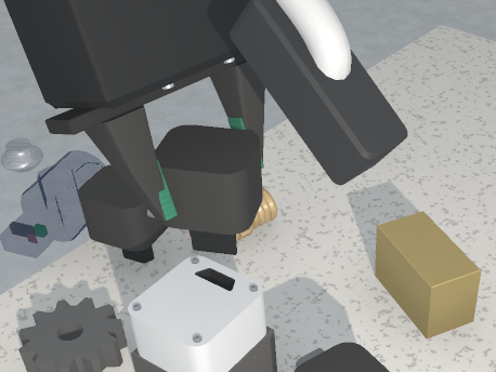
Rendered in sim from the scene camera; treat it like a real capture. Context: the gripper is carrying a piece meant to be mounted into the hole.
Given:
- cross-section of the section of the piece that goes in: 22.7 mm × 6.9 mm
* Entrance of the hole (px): (217, 278)
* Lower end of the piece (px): (216, 248)
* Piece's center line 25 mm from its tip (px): (212, 206)
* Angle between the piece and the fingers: 19°
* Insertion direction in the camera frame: [0.00, 0.74, 0.67]
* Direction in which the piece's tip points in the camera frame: [-0.02, 0.77, 0.64]
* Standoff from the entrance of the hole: 18.7 mm
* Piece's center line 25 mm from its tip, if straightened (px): (211, 207)
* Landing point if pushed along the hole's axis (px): (220, 277)
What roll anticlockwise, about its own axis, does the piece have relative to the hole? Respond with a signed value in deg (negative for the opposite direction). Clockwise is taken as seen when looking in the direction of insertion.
24
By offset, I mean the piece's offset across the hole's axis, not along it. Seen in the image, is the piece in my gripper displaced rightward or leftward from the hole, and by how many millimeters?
Rightward, 1.7 mm
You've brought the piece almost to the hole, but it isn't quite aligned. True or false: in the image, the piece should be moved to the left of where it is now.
True
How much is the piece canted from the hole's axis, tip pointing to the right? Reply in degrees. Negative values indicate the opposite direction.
-2
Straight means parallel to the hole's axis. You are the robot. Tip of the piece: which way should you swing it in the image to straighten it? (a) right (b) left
a
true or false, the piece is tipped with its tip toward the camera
true
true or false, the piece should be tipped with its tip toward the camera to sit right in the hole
false
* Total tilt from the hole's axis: 2°
